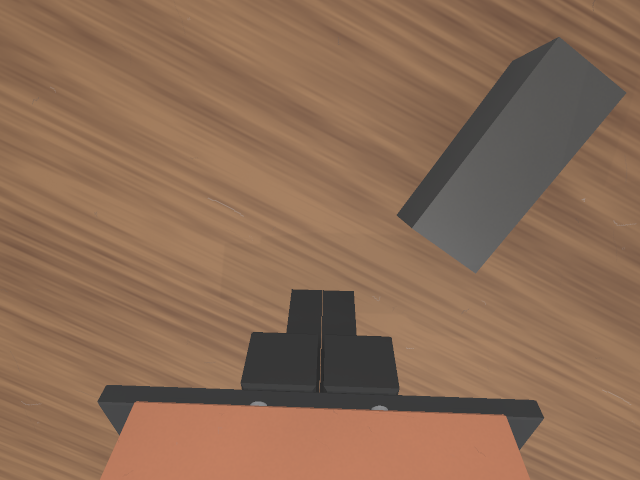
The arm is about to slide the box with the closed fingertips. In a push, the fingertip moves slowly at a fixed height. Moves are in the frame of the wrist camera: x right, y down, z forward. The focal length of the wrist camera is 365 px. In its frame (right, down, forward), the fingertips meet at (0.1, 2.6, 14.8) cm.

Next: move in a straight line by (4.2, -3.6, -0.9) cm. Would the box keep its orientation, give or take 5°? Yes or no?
Yes

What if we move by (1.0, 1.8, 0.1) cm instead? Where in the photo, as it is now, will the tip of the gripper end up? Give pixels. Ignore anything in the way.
(346, 347)
